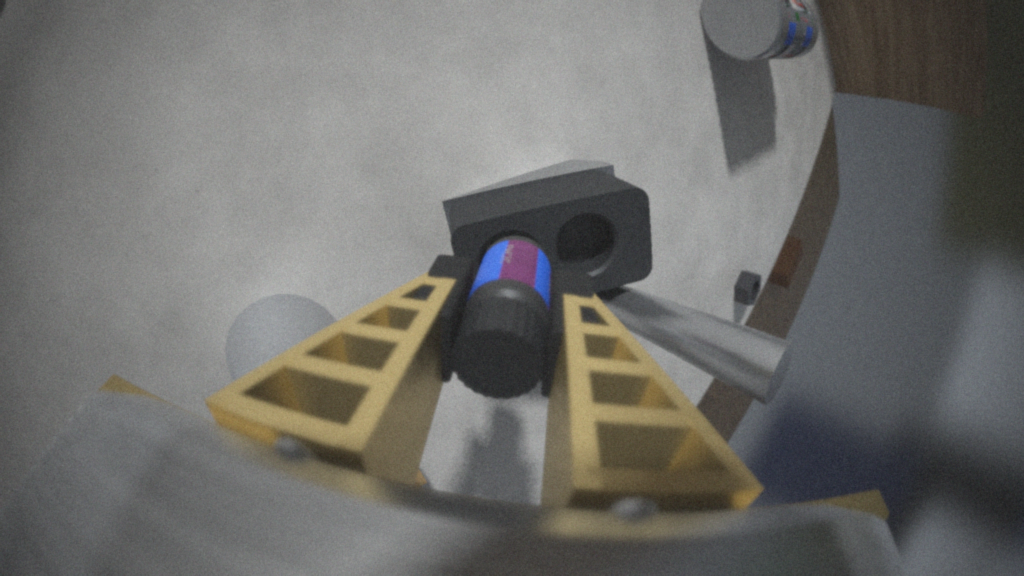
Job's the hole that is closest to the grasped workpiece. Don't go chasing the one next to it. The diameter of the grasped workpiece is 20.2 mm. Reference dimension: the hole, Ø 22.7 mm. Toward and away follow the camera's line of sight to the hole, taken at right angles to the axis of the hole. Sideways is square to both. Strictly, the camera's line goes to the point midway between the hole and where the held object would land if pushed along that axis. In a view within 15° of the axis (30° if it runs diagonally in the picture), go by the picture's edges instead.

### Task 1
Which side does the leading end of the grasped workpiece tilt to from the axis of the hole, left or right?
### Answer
Right
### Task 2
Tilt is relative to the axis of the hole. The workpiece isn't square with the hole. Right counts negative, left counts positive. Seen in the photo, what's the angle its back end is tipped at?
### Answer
15.3°
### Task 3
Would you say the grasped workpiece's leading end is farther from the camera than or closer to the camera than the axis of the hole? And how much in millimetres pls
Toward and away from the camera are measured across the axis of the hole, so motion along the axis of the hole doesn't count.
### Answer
Closer, 7.9 mm
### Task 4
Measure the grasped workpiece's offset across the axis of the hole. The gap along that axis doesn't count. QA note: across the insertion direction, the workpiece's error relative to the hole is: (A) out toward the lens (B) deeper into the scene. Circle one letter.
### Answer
A
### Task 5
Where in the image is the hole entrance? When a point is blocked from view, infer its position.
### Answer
(511, 264)
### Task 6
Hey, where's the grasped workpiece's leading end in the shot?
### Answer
(517, 264)
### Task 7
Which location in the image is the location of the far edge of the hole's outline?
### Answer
(522, 290)
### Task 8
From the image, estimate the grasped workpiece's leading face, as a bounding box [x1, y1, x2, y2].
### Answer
[490, 239, 544, 287]
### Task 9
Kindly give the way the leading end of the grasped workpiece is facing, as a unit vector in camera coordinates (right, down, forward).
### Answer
[0.10, -0.50, 0.86]
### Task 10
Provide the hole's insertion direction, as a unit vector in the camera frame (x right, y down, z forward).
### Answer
[-0.16, -0.43, 0.89]
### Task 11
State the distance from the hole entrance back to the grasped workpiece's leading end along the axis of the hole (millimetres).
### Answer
19.8 mm
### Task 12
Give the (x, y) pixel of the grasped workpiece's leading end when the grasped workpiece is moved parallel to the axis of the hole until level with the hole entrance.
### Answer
(507, 243)
